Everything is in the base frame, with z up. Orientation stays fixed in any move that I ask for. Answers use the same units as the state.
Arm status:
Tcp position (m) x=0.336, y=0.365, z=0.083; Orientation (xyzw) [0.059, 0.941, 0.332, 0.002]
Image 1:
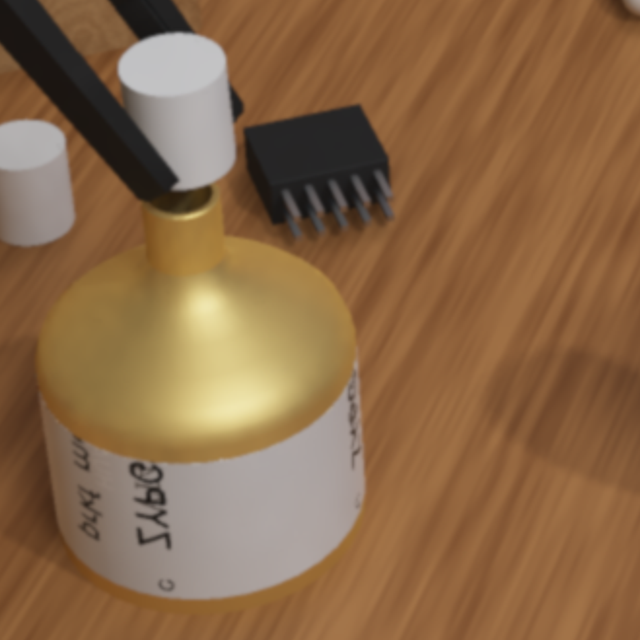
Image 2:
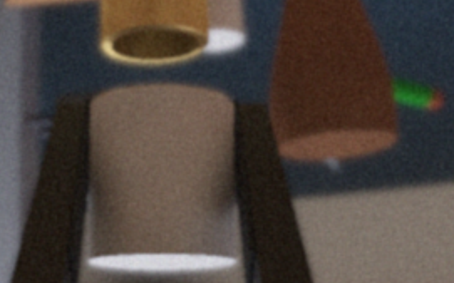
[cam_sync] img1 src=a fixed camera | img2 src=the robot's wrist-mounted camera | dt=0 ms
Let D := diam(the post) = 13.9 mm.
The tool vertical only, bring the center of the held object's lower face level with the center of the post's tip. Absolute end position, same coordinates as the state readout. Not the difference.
x=0.336, y=0.365, z=0.075
